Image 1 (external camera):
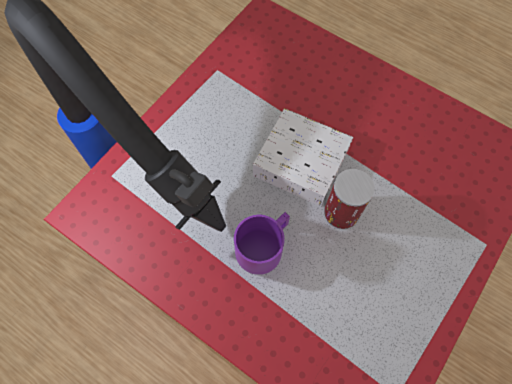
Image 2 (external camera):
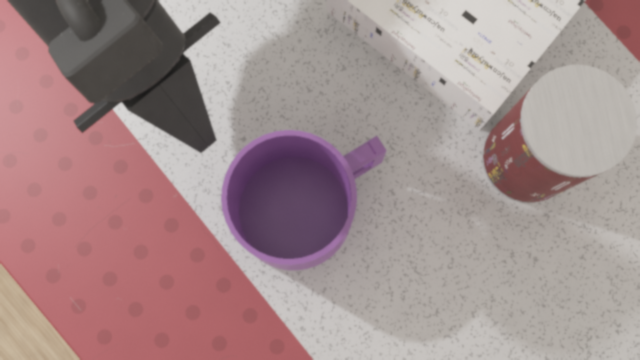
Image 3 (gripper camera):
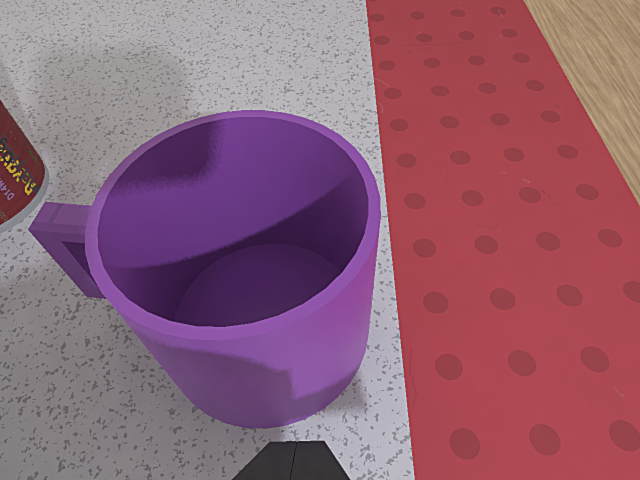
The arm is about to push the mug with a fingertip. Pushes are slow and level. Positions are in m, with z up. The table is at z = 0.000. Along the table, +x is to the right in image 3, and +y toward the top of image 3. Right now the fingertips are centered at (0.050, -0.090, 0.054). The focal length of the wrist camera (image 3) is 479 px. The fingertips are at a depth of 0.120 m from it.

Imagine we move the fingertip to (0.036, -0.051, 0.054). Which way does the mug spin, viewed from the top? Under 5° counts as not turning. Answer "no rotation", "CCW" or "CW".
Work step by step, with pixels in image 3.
The push goes from (298, 463) to (252, 324).
In image 3, it goes mostly up.
The center of mass is at (241, 283). Projected to the push's height, it's at (230, 249).
The push's line passes through the center of mass.
Pushing up, through the center of mass, slides it with almost no turn.
Answer: no rotation
